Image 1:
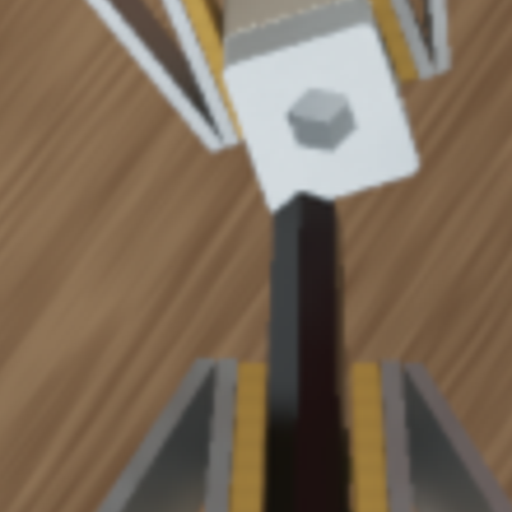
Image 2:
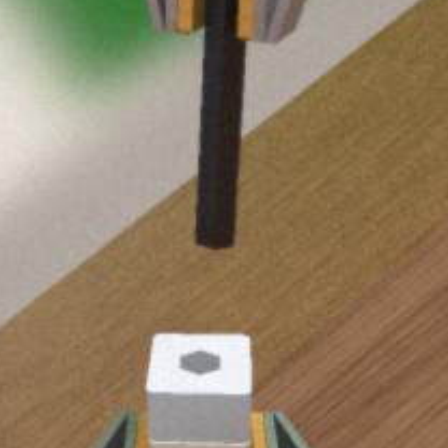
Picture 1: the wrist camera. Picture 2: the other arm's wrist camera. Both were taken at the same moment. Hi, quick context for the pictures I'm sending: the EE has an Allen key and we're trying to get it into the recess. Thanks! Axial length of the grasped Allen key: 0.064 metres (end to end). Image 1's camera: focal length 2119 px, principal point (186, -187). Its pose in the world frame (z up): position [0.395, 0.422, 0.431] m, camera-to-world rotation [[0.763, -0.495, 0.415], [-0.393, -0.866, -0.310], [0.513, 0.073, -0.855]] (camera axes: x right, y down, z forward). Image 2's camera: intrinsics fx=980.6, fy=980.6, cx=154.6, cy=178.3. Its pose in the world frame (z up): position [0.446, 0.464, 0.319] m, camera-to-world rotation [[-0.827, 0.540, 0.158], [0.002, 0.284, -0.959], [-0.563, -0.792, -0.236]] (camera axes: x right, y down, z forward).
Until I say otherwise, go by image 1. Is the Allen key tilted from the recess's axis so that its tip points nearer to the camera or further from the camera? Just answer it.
nearer
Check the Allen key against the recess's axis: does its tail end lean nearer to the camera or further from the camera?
further
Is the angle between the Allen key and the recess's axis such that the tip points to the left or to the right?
right
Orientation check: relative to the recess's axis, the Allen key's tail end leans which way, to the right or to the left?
left
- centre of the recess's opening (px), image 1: (321, 120)
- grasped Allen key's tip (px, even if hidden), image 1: (307, 219)
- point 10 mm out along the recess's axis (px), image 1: (325, 159)
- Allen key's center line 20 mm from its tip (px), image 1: (307, 331)
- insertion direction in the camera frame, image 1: [0.02, -0.25, 0.97]
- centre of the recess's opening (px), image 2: (200, 362)
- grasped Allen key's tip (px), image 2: (215, 242)
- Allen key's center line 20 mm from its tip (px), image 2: (221, 116)
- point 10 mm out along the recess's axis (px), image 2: (199, 307)
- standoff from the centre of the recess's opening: 21.1 mm
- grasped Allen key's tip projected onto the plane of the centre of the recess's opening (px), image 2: (215, 361)
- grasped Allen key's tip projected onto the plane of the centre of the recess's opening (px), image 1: (299, 130)
